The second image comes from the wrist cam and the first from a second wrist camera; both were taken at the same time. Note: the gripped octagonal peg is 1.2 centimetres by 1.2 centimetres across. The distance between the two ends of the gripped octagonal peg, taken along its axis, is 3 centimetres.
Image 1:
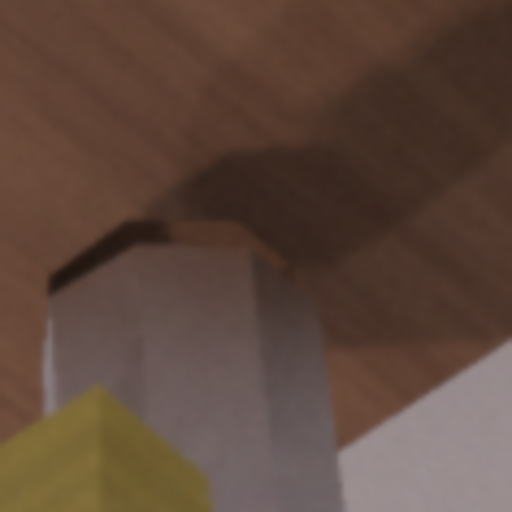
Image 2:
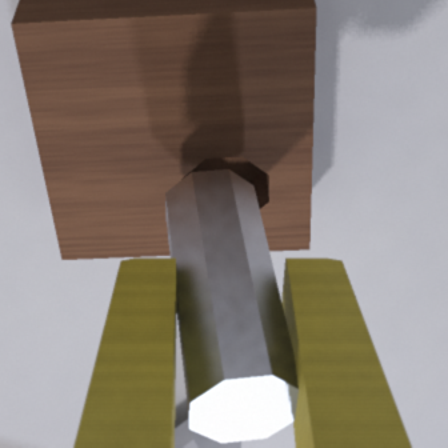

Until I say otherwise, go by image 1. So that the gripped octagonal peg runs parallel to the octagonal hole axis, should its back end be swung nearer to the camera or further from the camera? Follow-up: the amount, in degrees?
nearer, 6.7°
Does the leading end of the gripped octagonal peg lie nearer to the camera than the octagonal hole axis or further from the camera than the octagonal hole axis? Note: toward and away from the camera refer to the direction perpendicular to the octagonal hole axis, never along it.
nearer
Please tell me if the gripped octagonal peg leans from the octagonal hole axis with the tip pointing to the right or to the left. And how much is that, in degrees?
left, 1.9°
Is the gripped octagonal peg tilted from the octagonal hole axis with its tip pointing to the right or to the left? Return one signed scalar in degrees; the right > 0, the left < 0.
-1.9
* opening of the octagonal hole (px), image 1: (176, 318)
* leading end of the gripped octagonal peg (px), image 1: (179, 335)
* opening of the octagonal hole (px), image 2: (225, 190)
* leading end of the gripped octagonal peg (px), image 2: (209, 202)
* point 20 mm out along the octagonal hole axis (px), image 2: (231, 305)
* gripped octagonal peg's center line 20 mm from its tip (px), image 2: (231, 328)
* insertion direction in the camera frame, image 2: [0.00, -0.55, 0.83]
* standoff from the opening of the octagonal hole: 4.5 mm
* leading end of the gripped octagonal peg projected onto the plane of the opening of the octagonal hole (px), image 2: (208, 179)
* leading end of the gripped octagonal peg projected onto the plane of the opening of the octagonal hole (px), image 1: (177, 268)
